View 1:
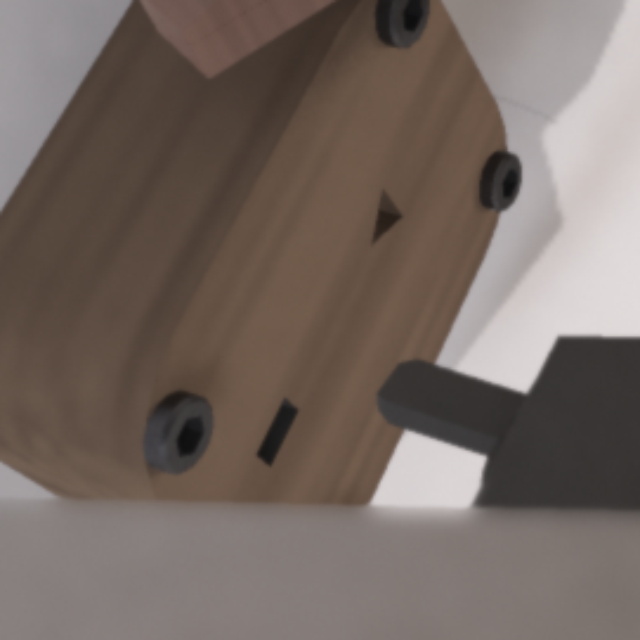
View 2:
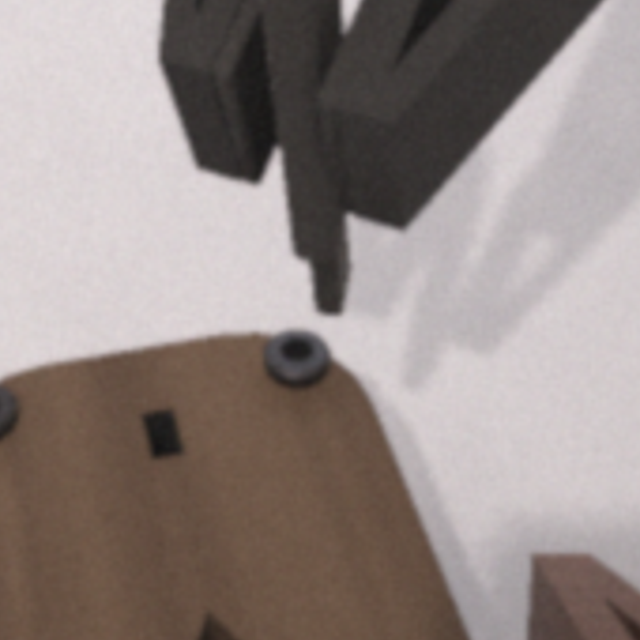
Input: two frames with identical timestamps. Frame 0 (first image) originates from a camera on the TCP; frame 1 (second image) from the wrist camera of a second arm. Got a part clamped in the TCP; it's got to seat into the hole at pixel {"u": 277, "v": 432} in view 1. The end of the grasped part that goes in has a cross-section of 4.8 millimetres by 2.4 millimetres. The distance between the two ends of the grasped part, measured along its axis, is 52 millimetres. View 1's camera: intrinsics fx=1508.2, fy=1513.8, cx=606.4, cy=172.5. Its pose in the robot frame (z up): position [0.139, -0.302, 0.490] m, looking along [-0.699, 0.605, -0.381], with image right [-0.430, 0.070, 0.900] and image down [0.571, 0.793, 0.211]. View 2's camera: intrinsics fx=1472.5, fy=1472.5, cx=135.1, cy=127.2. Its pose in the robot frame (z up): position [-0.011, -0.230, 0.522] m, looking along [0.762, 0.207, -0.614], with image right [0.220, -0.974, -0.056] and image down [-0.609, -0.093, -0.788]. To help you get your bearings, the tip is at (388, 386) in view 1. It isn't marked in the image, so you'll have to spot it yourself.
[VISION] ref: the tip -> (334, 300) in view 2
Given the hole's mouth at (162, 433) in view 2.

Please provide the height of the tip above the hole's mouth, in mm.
16.0

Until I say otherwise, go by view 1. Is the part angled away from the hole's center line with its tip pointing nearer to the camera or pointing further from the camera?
Nearer

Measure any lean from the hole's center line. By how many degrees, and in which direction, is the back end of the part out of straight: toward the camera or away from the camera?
6.2°, away from the camera

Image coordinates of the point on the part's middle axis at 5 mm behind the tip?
(448, 405)

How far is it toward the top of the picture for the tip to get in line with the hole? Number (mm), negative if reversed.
-6.1

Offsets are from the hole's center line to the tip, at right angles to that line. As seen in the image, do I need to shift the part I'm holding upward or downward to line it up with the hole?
downward

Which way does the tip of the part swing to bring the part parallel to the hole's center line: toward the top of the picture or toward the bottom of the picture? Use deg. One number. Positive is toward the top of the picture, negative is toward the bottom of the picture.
-0.4

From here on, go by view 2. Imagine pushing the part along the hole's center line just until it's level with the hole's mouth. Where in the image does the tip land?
(329, 428)

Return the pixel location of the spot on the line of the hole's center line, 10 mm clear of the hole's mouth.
(157, 356)

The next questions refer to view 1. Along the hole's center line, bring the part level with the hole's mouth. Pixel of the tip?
(216, 332)

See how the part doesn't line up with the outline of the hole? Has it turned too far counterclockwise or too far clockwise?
clockwise

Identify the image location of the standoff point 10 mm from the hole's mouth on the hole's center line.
(375, 465)

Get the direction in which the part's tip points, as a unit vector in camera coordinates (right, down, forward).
[-0.93, -0.25, 0.28]

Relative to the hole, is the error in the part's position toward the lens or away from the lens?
Toward the lens

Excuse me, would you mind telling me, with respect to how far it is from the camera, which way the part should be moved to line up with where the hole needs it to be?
Farther from the camera

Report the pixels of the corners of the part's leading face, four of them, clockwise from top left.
(398, 362), (400, 378), (377, 410), (376, 393)

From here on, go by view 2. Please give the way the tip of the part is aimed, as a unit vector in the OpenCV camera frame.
[0.16, 0.76, 0.64]

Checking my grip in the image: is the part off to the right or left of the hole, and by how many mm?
Right, 14.9 mm

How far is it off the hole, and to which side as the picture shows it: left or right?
14.9 mm to the right

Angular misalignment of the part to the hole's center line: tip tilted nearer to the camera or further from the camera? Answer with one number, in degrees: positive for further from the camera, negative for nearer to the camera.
2.4

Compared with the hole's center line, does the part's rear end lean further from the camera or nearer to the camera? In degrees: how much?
2.4° nearer

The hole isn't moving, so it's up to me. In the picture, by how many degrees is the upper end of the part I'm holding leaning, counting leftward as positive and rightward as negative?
5.7°
